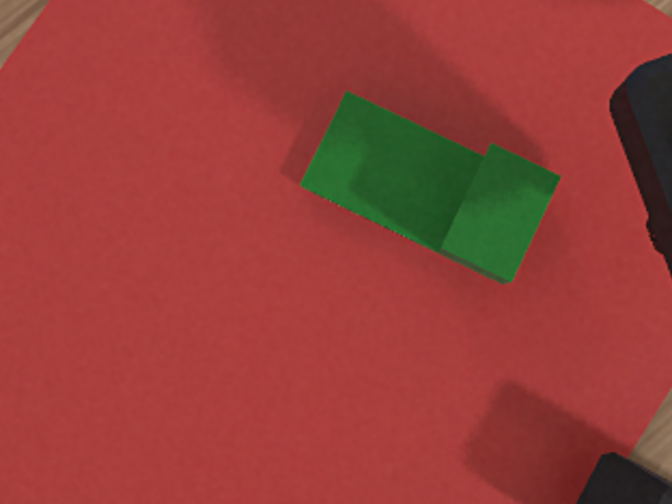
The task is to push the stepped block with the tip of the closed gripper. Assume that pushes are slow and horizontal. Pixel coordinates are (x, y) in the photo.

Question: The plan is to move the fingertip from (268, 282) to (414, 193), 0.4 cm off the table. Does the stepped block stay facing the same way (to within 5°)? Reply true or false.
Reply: false

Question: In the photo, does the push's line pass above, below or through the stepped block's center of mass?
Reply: Above it

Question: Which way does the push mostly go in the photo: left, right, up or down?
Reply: right
